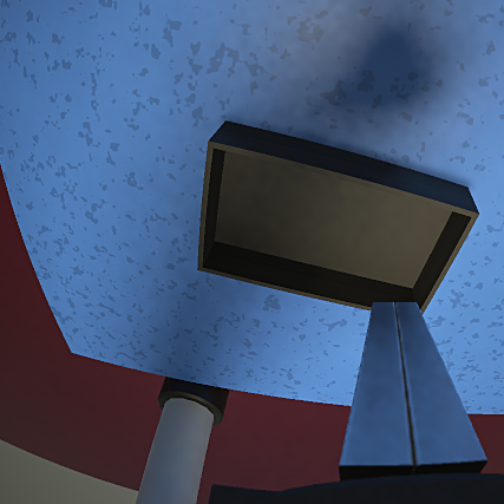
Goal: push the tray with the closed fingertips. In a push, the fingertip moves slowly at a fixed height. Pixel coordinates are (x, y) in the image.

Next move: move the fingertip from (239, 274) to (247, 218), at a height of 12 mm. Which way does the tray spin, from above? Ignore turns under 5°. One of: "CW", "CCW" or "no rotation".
CW
